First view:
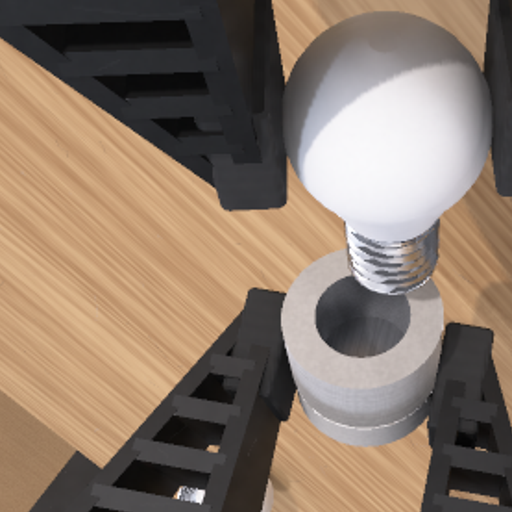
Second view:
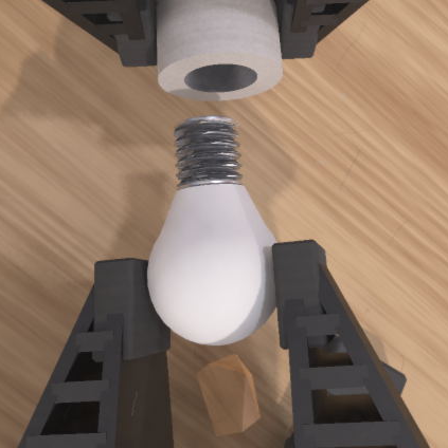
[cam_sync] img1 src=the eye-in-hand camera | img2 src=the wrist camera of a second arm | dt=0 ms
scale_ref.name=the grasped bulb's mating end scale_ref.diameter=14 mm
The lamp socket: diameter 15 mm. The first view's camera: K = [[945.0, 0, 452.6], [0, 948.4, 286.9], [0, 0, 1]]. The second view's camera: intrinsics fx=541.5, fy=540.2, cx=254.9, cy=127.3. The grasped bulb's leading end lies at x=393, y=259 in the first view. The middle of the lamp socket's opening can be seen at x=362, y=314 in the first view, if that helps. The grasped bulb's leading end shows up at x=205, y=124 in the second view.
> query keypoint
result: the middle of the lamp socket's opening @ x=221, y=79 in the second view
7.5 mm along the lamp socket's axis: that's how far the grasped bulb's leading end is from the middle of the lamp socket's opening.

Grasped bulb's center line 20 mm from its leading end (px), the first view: x=390, y=174
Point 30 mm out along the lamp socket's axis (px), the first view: x=352, y=200
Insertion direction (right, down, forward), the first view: [-0.04, 0.51, 0.86]
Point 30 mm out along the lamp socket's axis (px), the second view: x=230, y=226
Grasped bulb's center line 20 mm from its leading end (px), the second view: x=212, y=219
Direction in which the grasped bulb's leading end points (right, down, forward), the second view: [-0.09, -0.96, 0.26]
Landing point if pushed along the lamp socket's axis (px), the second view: x=204, y=91
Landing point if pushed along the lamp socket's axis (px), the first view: x=394, y=284
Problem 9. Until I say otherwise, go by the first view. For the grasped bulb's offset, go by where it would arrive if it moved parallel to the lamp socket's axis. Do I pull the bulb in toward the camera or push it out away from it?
Pull it in toward the camera, 5.1 mm.
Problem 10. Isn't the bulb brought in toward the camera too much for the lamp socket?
No
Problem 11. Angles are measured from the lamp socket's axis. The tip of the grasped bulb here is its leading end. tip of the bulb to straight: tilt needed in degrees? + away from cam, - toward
+2°
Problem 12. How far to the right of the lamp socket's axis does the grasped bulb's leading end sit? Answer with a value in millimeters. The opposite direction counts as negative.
5.2
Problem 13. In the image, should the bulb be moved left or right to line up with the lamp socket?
Left
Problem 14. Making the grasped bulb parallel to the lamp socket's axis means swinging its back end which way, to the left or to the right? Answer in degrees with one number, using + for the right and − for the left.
0
